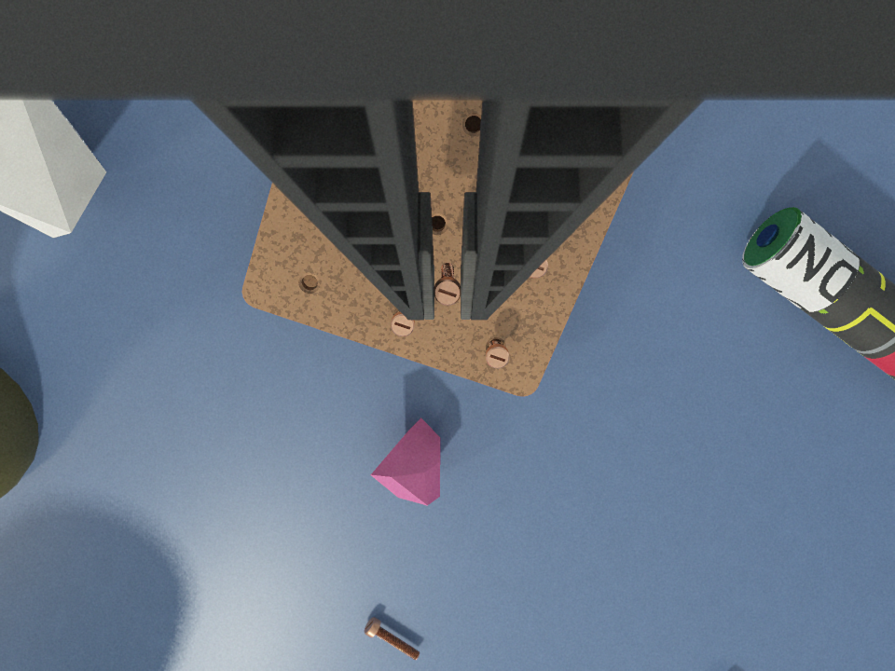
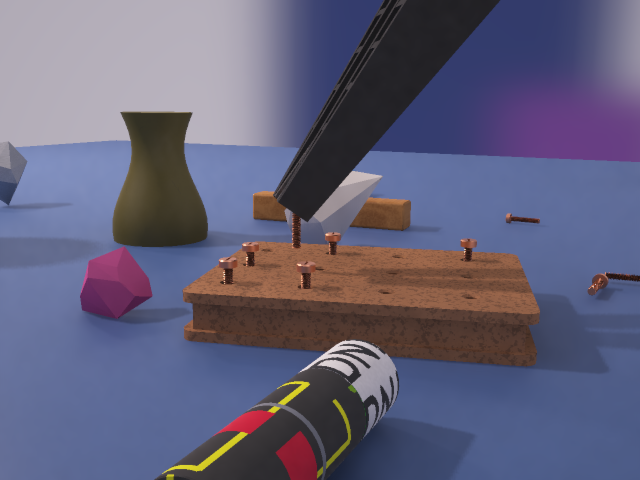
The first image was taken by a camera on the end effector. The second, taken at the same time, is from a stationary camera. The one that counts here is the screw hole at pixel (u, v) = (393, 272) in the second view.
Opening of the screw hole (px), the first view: (473, 124)
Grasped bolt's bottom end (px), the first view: (447, 268)
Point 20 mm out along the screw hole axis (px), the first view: (476, 134)
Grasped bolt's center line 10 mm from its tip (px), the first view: (447, 280)
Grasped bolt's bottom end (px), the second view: (296, 247)
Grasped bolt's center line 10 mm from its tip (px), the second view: (296, 217)
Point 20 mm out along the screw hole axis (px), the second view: (395, 212)
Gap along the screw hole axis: 7.9 mm
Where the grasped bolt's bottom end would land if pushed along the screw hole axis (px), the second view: (296, 270)
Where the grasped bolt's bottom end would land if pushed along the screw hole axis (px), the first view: (447, 259)
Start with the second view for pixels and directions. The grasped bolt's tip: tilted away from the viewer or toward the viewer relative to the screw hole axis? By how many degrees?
0°
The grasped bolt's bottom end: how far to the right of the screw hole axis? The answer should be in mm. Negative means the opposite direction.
-31.9
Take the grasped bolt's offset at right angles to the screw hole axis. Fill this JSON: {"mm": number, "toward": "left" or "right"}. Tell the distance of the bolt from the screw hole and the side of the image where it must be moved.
{"mm": 31.9, "toward": "right"}
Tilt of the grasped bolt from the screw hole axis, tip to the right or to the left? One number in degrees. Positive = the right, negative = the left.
0
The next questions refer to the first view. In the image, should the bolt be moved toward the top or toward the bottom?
Top
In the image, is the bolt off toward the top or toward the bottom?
Bottom
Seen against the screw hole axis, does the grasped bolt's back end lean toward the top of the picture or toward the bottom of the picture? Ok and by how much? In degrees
0°
